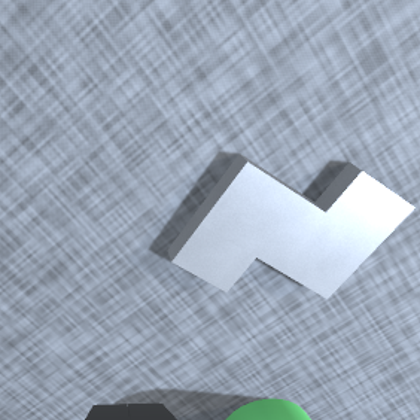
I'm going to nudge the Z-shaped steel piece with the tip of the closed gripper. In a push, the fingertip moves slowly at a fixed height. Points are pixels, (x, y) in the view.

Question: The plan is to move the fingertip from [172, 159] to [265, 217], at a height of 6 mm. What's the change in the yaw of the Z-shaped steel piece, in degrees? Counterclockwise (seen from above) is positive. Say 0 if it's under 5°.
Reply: 0
